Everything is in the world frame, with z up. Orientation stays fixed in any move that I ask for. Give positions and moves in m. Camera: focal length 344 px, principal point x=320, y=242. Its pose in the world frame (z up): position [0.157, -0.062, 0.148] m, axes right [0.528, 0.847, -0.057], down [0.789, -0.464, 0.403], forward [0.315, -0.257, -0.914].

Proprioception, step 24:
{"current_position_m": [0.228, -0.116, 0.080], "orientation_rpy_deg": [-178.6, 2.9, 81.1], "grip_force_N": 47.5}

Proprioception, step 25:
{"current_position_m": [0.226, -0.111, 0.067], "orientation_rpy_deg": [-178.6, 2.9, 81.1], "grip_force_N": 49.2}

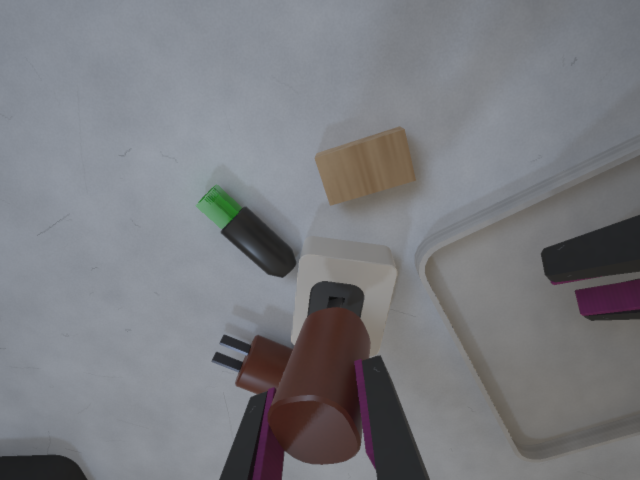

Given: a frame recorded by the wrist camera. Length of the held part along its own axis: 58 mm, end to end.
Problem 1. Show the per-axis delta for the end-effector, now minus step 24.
[-0.002, 0.005, -0.013]

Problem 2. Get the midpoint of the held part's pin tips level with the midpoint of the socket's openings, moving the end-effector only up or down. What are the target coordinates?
[0.226, -0.111, 0.060]
